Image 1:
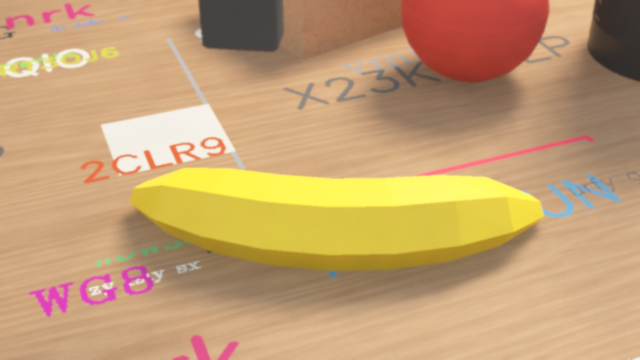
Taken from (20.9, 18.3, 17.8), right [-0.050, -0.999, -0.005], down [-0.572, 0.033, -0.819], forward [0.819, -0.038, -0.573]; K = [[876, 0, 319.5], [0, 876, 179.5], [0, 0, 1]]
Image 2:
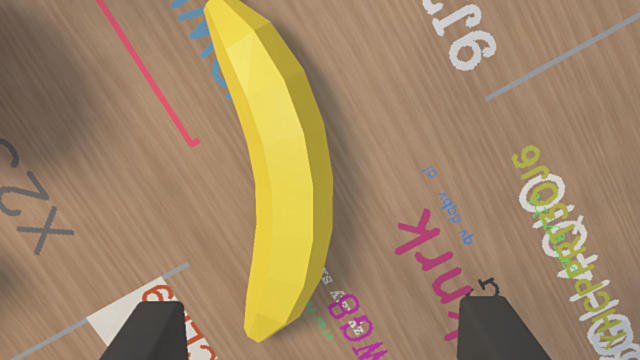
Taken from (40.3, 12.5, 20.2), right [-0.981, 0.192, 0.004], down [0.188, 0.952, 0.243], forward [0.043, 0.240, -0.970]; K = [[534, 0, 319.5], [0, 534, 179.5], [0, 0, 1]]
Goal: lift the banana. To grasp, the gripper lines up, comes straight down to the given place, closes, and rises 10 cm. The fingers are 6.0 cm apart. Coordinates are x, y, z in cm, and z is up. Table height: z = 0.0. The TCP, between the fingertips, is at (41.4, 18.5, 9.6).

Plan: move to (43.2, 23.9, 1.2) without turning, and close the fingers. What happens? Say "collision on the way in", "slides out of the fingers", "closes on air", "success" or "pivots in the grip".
slides out of the fingers
